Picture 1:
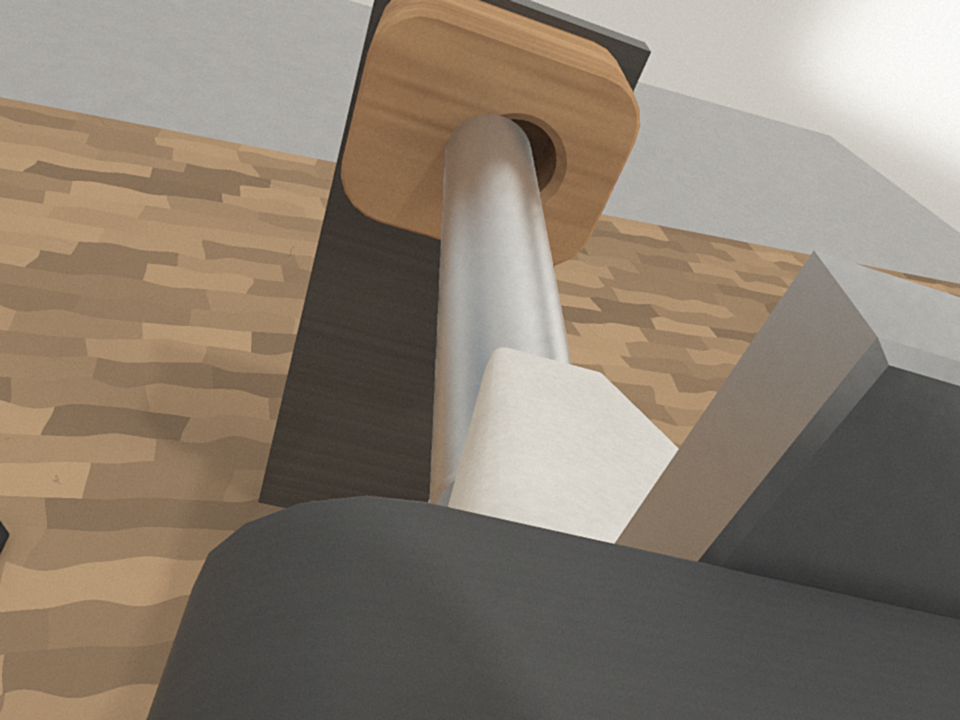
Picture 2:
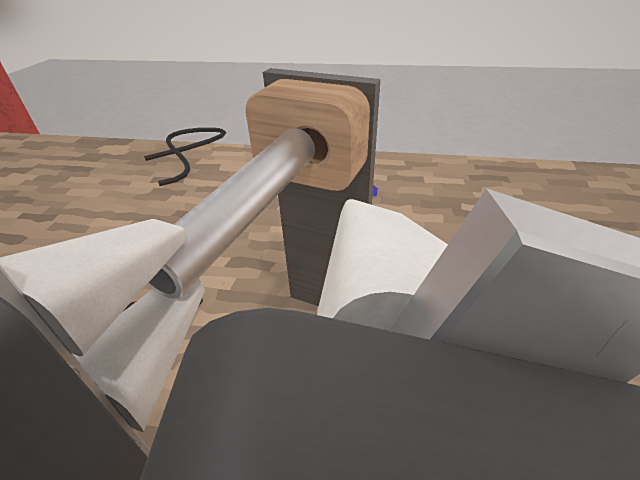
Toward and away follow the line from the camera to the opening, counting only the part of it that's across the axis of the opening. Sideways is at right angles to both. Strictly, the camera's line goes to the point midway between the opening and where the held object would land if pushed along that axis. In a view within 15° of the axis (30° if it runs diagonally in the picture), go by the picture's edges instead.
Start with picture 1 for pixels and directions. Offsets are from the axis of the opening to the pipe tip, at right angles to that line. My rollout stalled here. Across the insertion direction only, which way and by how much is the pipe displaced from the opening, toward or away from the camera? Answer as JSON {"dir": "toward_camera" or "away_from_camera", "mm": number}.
{"dir": "toward_camera", "mm": 2}
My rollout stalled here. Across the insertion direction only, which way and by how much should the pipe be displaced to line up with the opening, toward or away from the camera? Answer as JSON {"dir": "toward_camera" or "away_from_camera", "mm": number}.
{"dir": "away_from_camera", "mm": 2}
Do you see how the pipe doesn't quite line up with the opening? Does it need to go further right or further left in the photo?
It needs to go further right.
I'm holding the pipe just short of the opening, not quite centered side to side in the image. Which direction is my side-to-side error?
Leftward.
